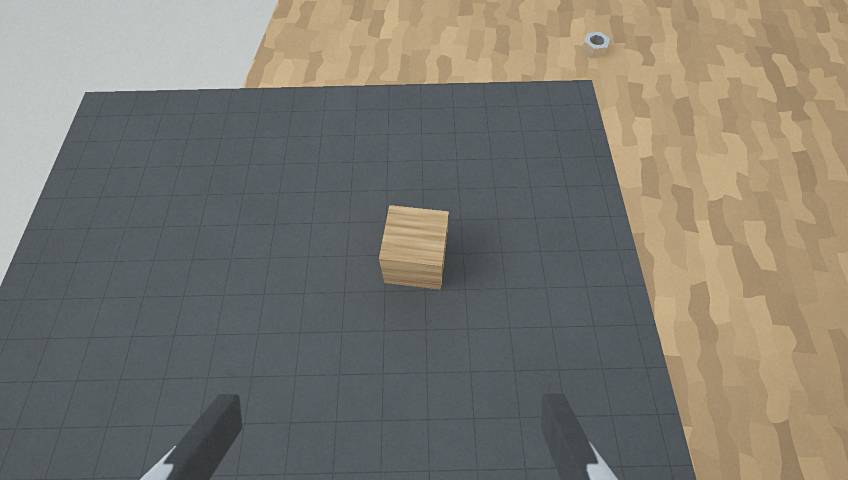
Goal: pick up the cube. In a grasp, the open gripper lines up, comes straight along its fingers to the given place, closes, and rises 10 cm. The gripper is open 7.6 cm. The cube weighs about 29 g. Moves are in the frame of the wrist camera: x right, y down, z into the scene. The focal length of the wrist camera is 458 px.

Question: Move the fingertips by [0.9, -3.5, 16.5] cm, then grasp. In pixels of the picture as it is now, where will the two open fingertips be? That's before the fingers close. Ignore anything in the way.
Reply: [363, 253] and [487, 253]

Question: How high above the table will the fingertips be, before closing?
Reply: 2.0 cm

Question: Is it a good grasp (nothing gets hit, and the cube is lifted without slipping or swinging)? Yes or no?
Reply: Yes

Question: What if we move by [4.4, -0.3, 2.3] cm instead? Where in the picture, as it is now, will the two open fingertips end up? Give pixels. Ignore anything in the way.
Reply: [417, 374] and [668, 373]

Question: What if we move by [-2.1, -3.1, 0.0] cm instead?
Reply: [158, 290] and [457, 289]
